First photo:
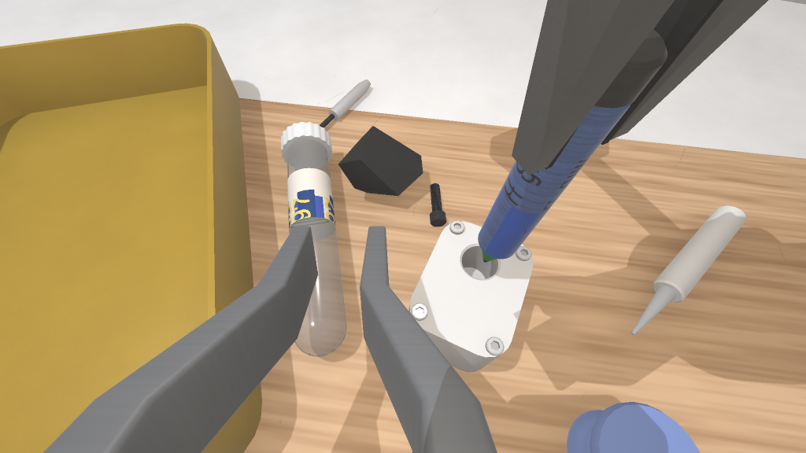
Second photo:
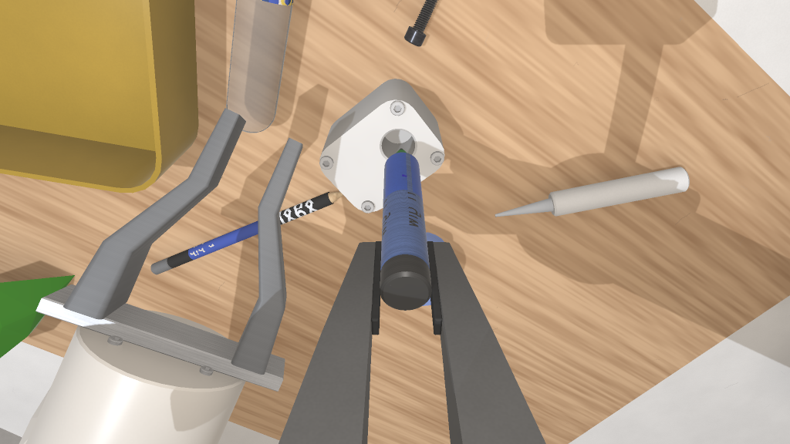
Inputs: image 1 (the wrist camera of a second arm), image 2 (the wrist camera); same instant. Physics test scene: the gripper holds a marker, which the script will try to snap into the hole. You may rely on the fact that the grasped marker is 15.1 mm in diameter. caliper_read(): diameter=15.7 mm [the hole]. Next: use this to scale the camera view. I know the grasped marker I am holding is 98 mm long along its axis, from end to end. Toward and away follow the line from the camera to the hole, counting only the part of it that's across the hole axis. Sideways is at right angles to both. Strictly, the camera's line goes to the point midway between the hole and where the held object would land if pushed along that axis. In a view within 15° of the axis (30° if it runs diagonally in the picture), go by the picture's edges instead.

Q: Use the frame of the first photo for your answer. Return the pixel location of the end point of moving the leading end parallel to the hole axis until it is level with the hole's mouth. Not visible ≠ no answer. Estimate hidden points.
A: x=484, y=262
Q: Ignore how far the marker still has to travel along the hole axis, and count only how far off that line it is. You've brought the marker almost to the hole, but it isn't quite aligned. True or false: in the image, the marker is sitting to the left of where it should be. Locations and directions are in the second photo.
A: False
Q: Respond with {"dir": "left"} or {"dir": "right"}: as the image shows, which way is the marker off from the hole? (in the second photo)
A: {"dir": "right"}
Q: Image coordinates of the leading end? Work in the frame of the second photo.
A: x=401, y=149
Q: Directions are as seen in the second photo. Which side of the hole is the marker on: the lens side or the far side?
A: the far side
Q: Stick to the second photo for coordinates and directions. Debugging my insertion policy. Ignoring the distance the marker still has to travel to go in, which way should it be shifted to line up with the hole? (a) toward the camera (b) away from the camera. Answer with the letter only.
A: a
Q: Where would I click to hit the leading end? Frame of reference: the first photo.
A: x=485, y=260
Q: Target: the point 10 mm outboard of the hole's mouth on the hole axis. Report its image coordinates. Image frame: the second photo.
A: x=398, y=155
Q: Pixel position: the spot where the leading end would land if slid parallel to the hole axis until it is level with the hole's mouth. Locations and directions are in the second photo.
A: x=401, y=148
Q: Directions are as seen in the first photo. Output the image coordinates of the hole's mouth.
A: x=480, y=261
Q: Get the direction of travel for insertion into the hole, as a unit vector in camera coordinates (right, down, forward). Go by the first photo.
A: [-0.02, 0.51, 0.86]
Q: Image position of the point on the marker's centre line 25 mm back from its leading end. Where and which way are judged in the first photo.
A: x=502, y=233
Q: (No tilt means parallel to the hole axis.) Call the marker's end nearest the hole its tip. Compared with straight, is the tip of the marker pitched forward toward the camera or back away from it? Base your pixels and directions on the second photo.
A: The tip is pitched forward toward the camera.
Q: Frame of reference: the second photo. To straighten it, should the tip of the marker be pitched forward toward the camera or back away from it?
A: The tip should be pitched back away from the camera.
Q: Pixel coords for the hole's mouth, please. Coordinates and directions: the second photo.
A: x=398, y=146
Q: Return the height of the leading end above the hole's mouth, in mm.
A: 1.1
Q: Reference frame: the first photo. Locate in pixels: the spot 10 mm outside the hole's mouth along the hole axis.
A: x=485, y=250
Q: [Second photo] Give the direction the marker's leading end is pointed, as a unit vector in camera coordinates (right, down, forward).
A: [0.00, -0.56, 0.83]
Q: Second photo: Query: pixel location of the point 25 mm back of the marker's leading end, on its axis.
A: x=402, y=174
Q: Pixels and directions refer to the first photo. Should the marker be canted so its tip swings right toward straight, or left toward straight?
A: Right
